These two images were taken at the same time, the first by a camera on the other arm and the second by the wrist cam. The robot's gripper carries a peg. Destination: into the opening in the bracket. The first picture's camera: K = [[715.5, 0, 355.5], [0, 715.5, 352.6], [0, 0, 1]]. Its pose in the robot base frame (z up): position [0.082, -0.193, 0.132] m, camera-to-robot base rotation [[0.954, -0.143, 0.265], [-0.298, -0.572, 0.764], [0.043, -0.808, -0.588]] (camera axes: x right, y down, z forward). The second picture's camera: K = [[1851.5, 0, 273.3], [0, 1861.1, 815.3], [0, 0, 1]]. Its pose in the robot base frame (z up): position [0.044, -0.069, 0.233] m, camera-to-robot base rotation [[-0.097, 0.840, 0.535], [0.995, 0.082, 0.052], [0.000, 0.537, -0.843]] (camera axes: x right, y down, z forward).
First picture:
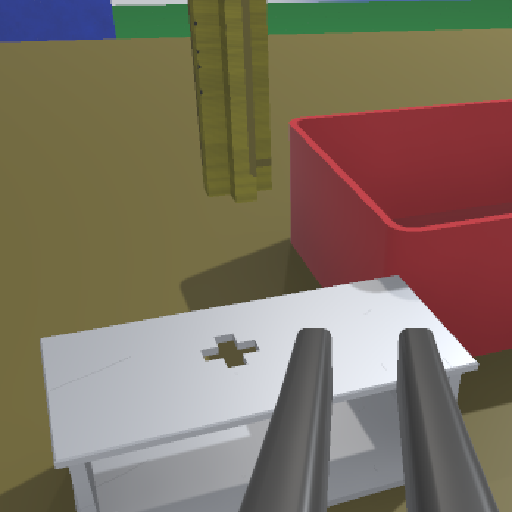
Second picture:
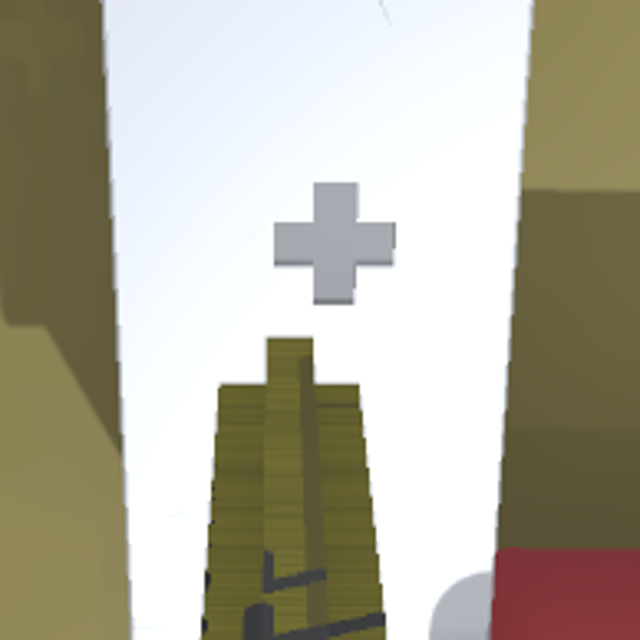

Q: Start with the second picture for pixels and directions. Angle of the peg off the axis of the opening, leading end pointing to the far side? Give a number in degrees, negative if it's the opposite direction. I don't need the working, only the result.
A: 0

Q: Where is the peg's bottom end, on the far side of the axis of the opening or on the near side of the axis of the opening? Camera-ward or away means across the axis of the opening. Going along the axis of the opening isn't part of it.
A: far side
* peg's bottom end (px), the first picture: [238, 189]
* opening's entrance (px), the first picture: [230, 350]
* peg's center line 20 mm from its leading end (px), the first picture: [231, 82]
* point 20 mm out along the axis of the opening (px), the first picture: [224, 274]
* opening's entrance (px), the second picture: [334, 244]
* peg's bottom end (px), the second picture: [288, 405]
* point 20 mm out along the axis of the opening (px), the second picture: [340, 302]
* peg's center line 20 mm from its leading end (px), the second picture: [290, 494]
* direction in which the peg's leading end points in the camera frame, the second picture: [0.00, -0.54, 0.84]
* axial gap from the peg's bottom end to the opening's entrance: 41.3 mm
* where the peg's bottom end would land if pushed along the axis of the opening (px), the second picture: [286, 270]
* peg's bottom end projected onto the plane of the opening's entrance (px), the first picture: [247, 360]
